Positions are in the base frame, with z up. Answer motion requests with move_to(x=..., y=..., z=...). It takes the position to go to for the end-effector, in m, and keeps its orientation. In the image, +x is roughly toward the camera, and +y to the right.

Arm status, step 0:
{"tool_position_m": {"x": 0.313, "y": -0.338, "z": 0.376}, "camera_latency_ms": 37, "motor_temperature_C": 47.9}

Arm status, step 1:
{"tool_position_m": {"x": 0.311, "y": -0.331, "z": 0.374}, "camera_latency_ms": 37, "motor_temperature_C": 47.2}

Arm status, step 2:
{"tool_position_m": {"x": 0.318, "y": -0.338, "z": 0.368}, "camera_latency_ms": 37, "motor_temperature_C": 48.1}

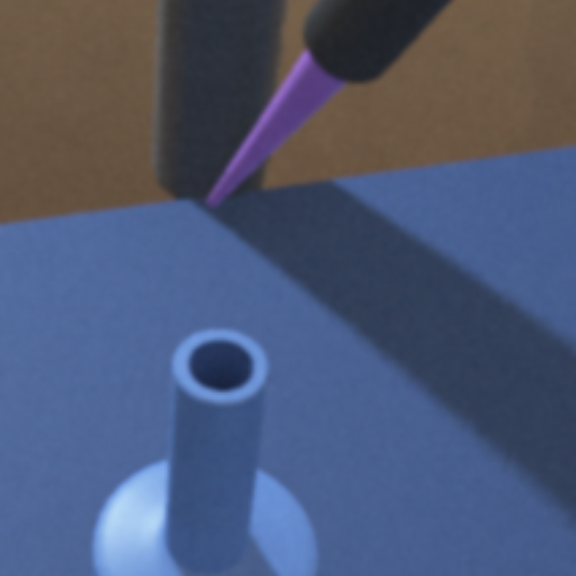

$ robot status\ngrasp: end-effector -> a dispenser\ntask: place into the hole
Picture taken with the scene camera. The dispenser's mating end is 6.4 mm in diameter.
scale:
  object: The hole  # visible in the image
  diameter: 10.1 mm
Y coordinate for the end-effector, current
-0.338
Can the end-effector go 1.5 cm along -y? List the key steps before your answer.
Now at {"x": 0.318, "y": -0.338, "z": 0.368}
Move by {"x": 0.000, "y": -0.015, "z": 0.000}
x: 0.318 + 0.000 = 0.318
y: -0.338 - 0.015 = -0.353
z: 0.368 + 0.000 = 0.368
So: move_to(x=0.318, y=-0.353, z=0.368)
